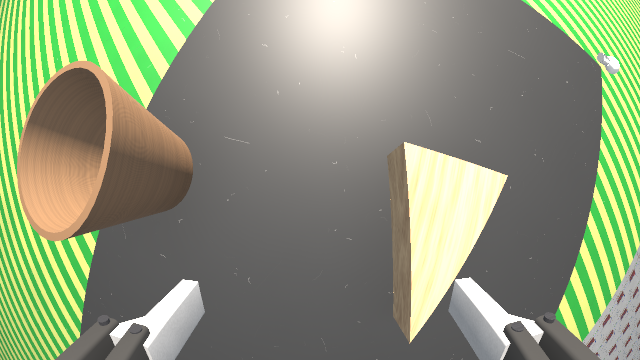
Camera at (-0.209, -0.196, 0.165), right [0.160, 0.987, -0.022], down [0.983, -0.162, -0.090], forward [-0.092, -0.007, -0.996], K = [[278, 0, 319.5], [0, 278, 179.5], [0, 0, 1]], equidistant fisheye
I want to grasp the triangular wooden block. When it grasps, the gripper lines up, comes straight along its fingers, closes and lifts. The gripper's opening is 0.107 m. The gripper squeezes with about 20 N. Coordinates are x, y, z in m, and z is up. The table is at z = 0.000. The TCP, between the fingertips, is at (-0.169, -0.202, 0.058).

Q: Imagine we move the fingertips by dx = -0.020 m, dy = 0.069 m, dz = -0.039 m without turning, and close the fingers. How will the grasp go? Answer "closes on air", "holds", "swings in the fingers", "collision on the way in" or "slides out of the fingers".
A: holds

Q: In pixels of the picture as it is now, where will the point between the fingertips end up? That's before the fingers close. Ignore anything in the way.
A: (441, 220)

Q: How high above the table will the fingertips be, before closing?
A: 0.018 m

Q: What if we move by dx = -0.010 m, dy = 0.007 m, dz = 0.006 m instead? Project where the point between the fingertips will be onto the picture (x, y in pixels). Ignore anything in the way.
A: (339, 283)

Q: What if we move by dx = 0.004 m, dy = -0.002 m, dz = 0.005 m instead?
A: (324, 318)

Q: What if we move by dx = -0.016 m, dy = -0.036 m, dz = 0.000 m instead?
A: (234, 278)
